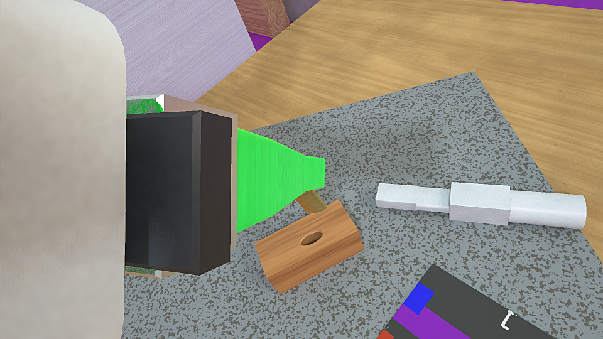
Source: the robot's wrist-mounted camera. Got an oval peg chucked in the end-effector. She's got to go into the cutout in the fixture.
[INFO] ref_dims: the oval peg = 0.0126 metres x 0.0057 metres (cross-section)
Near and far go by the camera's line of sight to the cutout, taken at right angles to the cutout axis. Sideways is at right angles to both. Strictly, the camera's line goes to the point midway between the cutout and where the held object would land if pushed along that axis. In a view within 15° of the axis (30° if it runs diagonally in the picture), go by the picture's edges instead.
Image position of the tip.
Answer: (315, 208)

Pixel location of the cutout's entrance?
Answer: (311, 238)

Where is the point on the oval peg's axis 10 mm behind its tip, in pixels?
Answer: (307, 198)

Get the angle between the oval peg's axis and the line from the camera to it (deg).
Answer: 38

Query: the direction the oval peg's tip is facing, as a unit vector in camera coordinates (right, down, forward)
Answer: [0.43, 0.55, 0.72]

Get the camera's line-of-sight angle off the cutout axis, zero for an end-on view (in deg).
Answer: 34

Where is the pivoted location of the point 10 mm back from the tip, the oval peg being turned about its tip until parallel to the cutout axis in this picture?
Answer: (310, 196)

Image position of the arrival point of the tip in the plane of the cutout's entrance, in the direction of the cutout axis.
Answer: (326, 230)

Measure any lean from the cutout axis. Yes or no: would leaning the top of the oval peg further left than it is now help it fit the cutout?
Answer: no

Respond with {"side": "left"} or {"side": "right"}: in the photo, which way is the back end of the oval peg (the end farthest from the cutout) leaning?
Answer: {"side": "left"}

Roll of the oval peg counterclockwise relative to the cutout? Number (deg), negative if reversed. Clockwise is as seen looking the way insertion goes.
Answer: -33

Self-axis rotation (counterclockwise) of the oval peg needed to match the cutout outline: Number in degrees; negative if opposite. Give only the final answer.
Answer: 33

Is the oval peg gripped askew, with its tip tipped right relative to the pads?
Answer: Yes

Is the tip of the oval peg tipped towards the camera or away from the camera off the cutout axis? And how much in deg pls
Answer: 0°

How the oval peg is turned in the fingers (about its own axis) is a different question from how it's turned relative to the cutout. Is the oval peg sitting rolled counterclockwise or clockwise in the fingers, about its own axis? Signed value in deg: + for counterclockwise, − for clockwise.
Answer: 3
